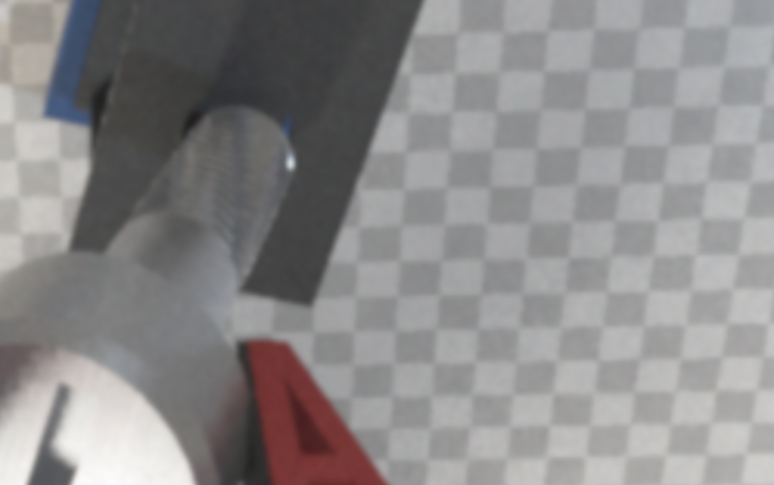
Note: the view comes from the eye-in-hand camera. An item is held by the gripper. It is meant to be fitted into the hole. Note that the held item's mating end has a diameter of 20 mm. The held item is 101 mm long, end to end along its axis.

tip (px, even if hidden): (240, 155)
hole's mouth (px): (237, 137)
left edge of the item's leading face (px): (193, 158)
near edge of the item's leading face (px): (234, 107)
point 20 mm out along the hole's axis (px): (249, 197)
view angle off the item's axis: 25 degrees
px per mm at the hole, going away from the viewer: 4.6
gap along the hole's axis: 6.9 mm
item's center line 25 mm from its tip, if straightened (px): (257, 236)
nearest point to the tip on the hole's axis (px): (241, 157)
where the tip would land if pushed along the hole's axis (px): (236, 135)
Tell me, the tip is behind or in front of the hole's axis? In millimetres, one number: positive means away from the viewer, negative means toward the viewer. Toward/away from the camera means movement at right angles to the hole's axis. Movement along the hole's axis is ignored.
-0.5
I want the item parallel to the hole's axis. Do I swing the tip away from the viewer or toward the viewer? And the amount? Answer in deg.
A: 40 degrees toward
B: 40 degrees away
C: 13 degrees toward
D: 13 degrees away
C
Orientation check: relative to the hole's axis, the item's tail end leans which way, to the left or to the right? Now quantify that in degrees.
16 degrees left
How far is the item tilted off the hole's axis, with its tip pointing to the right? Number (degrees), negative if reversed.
+16
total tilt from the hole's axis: 21 degrees
